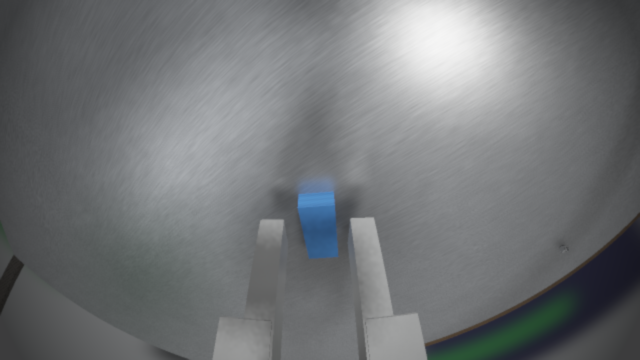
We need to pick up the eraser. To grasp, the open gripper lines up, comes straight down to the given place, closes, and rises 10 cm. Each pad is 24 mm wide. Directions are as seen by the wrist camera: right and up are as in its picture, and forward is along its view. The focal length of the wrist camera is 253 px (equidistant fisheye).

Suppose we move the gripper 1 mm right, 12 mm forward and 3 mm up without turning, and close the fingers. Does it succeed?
Yes

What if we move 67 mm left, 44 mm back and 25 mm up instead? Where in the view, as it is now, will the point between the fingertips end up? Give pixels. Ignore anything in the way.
(175, 193)

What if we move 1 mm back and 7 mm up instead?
(317, 219)

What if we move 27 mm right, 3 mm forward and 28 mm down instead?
(360, 272)

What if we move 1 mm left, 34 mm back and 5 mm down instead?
(313, 256)

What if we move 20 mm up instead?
(317, 198)
